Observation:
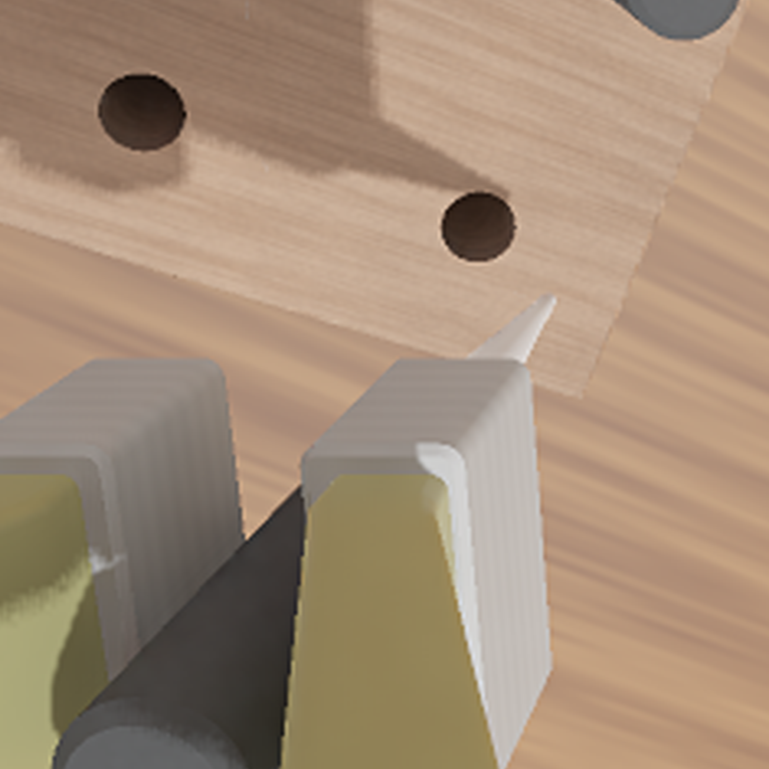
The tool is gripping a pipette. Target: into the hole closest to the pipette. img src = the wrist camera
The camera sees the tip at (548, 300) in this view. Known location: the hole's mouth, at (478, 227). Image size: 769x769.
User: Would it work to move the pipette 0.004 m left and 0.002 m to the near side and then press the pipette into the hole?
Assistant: No. Tilt the pipette's back end 19° right and 8° to the far side, pivoting on its tip. Then make that move, and slide it straight in.
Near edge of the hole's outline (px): (464, 194)
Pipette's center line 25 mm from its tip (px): (478, 385)
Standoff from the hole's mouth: 0.025 m
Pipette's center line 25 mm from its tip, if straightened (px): (588, 387)
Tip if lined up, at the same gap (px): (504, 292)
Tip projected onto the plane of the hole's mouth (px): (517, 234)
